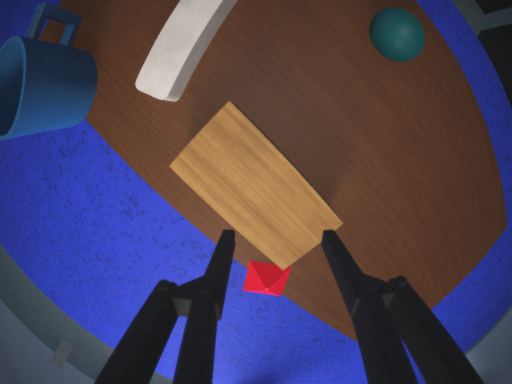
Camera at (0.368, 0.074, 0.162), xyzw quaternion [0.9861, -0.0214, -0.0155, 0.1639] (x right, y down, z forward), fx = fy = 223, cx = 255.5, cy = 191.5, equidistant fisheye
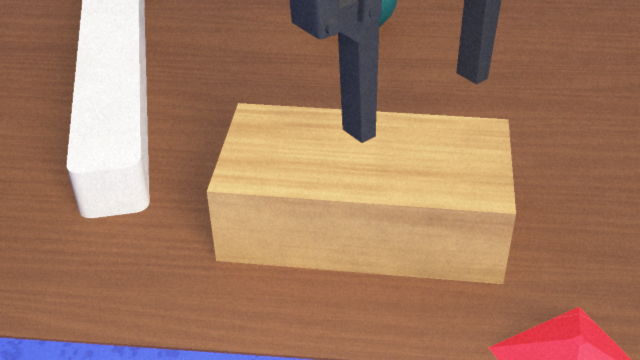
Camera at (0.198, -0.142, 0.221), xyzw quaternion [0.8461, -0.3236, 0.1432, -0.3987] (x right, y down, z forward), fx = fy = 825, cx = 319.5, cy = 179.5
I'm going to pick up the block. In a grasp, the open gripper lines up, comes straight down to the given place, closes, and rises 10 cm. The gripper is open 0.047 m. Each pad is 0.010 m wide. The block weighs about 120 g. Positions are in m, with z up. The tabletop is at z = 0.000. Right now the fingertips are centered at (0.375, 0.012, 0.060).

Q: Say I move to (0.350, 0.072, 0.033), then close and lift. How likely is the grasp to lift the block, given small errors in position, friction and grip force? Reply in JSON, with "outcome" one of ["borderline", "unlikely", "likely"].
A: {"outcome": "unlikely"}
